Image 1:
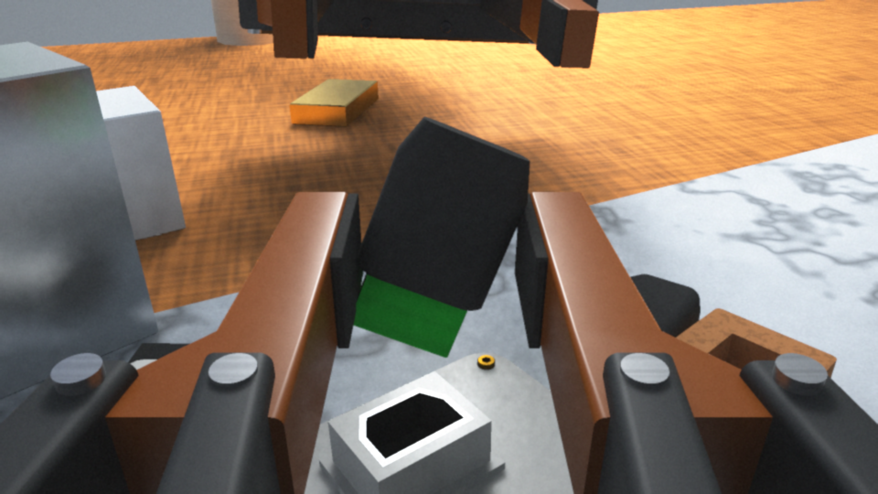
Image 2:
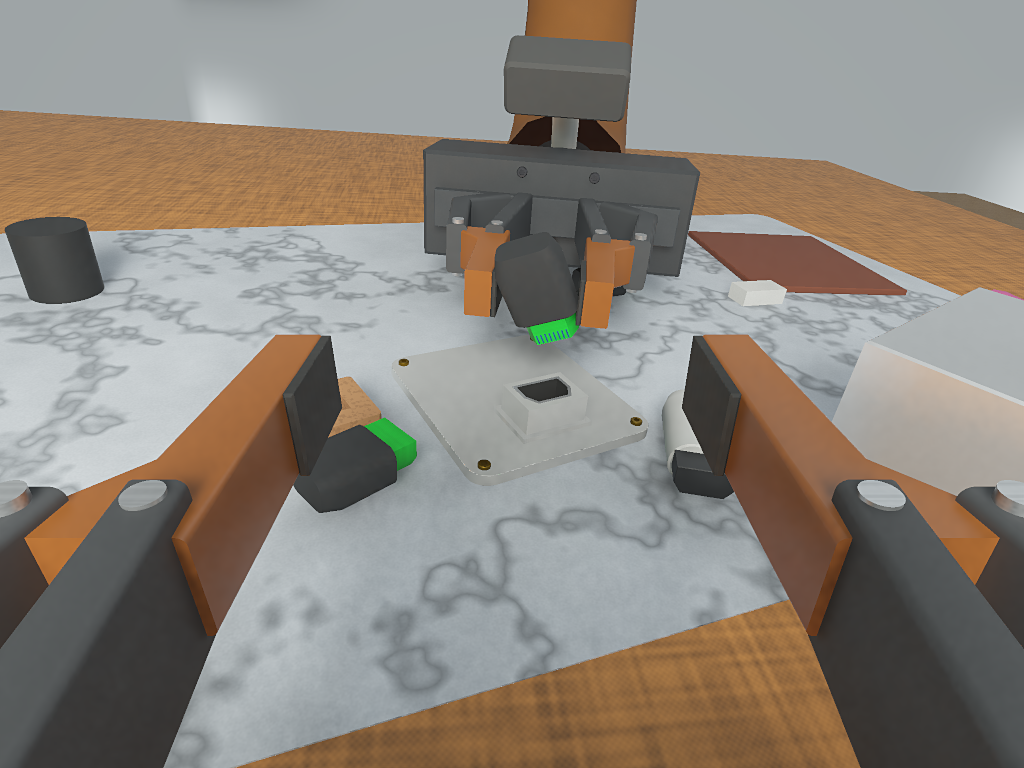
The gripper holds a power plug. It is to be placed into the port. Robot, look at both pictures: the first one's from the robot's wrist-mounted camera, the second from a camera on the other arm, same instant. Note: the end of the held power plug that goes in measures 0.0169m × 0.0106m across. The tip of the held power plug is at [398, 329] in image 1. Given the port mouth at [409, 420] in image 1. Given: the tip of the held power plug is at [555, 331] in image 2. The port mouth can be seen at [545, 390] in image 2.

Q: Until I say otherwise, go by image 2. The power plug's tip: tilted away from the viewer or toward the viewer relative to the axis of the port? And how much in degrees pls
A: 14° away
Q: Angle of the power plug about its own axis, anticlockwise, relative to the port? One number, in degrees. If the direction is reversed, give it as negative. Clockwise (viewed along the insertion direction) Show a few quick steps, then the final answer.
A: Across its tip, its midline runs from [531, 337] to [579, 326]
Matched to the port, that would run from [535, 345] to [574, 318]
So it's rolled about 36° clockwise
Answer: -36
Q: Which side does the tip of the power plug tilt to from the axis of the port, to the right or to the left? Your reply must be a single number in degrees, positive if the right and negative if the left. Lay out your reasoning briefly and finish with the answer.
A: Tip at [555, 331]
30 mm back along its center line: [526, 258]
If it were straight, that would be at [565, 245]
The difference has a component of 37.3 px to the left
At about 3.21 px/mm, that's 37.3 / 3.21 = 11.6 mm
Its tail end leans asin(11.6 / 30) = 23° that way, so its tip points to the right
Answer: 23
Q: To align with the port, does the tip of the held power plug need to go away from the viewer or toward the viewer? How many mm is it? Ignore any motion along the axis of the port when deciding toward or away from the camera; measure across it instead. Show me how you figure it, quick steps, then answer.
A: Image 2: tip at [555, 331], port at [545, 390]
Image 1: tip at [398, 329], port at [409, 420]
Let g be the gap along the axis, d the offset away from image 2's camera, and s the offset to the right in image 2
s ≈ 0.8 mm
In image 2 it looks 20.1 mm out along the axis: 0.86 g + 0.51 d = 20.1
In image 1 it looks 15.0 mm out along the axis: 0.74 g - 0.67 d + 0.05 s = 15.0
Solving: g = 22.1 mm, d = 2.1 mm
Answer: 2.1 mm toward
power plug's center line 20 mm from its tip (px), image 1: [442, 221]
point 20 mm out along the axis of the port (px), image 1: [404, 332]
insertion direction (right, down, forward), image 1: [0.02, 0.89, 0.46]
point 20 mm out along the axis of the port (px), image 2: [551, 340]
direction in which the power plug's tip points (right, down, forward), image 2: [0.34, 0.70, 0.62]
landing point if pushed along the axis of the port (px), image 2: [548, 387]
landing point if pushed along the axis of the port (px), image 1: [404, 429]
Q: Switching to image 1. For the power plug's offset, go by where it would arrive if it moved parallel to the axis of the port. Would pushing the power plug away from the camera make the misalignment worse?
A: No
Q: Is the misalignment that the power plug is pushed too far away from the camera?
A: No
